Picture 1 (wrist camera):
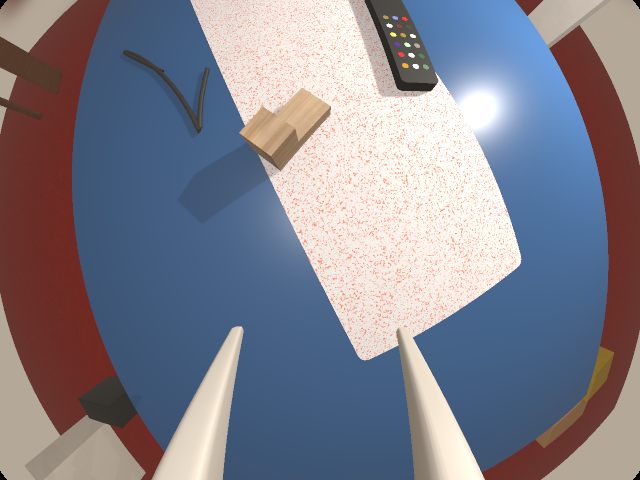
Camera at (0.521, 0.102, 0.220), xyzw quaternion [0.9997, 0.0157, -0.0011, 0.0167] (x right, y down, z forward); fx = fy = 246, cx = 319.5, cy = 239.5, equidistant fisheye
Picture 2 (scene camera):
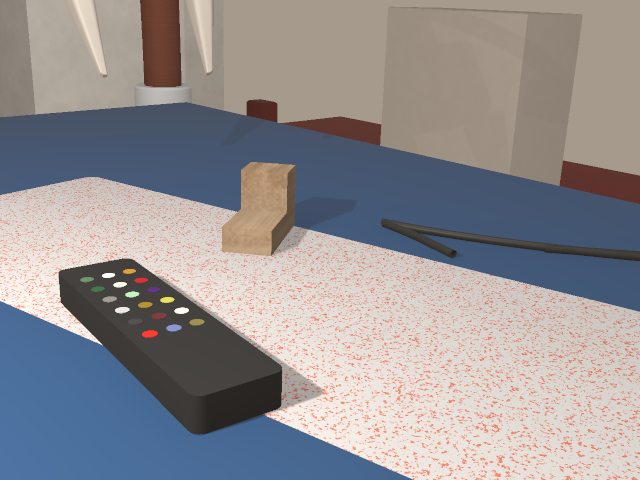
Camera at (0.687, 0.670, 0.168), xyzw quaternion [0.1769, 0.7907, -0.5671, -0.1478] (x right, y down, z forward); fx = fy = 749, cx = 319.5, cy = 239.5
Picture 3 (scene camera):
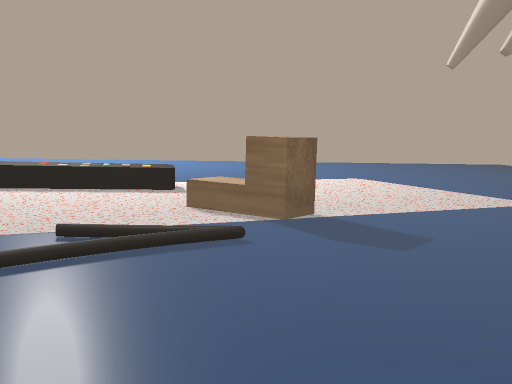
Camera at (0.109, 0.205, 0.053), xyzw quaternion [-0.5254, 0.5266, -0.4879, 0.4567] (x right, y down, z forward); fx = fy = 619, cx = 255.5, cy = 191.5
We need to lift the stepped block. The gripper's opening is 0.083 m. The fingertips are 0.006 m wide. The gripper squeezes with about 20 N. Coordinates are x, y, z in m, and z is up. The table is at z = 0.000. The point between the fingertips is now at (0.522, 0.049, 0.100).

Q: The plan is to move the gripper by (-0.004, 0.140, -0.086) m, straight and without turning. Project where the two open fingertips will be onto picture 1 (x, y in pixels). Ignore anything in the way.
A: (274, 134) and (367, 135)

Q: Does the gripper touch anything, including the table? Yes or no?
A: Yes

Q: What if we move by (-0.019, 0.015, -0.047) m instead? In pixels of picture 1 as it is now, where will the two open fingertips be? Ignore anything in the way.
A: (237, 283) and (353, 285)

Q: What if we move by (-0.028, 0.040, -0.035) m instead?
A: (219, 248) and (344, 250)

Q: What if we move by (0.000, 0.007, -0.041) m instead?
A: (260, 297) and (380, 297)

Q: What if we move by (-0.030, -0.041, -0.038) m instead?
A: (223, 355) and (333, 361)
